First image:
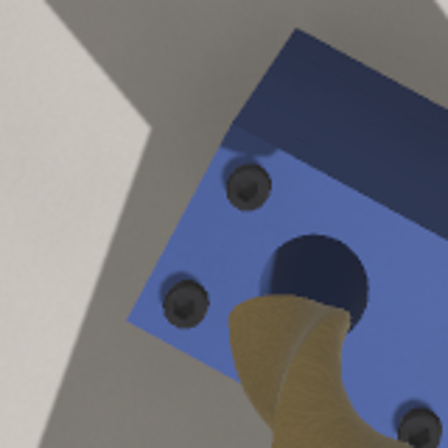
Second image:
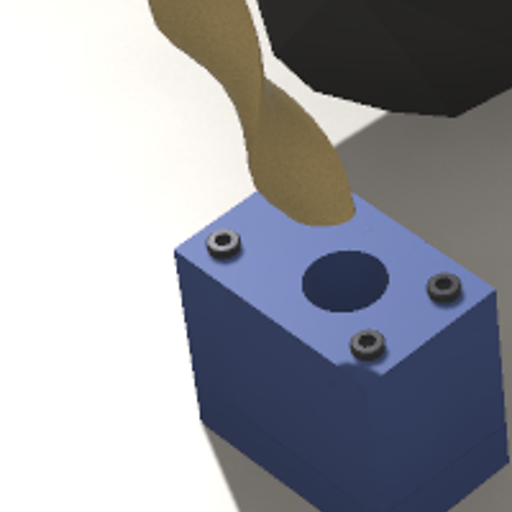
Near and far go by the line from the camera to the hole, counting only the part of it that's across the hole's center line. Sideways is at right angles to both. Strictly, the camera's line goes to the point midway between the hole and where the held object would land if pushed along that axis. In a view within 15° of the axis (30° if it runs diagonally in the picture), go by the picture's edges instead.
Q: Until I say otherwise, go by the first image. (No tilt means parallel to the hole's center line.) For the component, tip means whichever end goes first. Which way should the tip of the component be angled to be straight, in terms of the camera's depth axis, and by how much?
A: Toward the camera, 10.5°
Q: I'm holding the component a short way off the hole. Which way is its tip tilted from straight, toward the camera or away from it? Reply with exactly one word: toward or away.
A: away
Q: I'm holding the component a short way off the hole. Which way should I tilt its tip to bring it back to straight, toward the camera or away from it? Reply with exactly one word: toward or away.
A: toward
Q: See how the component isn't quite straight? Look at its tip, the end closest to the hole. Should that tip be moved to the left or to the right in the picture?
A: Right
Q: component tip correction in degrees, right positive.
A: 17.6
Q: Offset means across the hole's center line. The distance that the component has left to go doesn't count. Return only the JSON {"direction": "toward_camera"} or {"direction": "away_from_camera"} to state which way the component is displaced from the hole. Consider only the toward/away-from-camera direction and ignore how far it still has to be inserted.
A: {"direction": "toward_camera"}
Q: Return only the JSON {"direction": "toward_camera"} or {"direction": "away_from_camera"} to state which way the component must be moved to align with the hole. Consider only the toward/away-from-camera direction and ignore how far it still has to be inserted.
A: {"direction": "away_from_camera"}
